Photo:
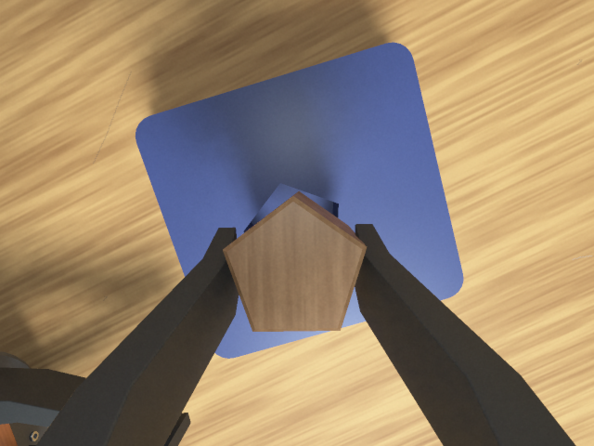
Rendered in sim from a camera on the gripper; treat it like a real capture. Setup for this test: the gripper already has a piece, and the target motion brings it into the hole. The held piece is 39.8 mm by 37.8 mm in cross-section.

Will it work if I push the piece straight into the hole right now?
No. Tilt the piece's tail end 6 degrees toward the bottom of the picture, pivoting on its tip. Turn it 15 degrees anticlockwise, as seen from its tail end. Move the piece 1.9 mm to the left. Then slide it straight in.
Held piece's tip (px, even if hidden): (300, 242)
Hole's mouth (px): (295, 232)
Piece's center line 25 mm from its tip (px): (298, 251)
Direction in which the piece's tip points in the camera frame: [0.02, -0.09, 1.00]
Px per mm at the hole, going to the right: 2.2

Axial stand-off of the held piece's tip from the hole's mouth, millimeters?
Can't tell exactly from nearly end-on: about 0 to 19 mm. A look from the side would help.
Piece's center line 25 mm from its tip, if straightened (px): (300, 259)
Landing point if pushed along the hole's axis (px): (299, 233)
